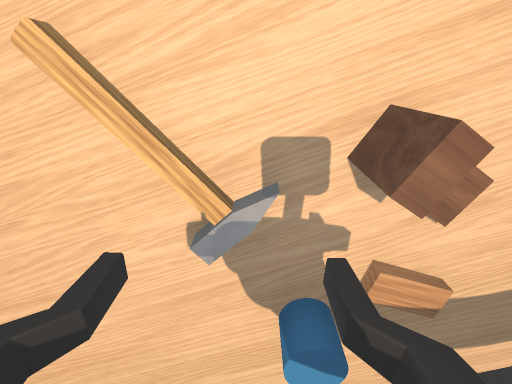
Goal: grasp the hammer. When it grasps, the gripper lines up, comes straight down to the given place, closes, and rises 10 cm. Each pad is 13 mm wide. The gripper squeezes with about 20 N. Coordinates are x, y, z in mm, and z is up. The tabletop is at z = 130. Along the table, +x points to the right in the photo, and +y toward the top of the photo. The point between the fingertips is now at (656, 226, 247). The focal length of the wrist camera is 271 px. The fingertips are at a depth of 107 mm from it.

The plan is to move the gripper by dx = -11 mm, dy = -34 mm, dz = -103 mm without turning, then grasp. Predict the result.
It's held firmly, and lifts cleanly.
